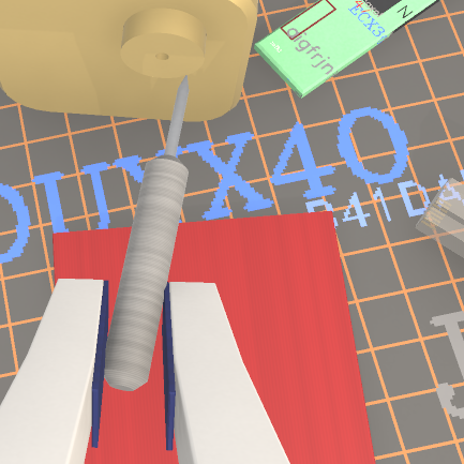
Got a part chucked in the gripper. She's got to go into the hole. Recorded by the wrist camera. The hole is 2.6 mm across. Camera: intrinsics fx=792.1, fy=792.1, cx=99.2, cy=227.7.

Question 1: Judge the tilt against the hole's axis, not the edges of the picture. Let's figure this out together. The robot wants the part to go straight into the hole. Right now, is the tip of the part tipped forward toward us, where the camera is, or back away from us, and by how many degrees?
Back away from us, 3 degrees.
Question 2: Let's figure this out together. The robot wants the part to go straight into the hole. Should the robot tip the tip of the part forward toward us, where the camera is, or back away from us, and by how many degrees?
Forward toward us, 3 degrees.
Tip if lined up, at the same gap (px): (162, 57)
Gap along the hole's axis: 0 mm
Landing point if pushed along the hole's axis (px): (186, 74)
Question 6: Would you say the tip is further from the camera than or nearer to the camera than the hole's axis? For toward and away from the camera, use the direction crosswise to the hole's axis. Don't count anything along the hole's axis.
Further
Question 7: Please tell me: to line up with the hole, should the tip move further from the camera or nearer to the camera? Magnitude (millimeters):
Nearer, 6 mm
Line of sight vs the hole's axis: 59°
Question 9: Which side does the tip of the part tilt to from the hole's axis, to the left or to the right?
Right
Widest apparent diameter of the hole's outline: 14 px
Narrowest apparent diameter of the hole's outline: 7 px
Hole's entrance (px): (162, 56)
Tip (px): (186, 75)
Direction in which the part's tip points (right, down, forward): [0.21, -0.91, 0.36]
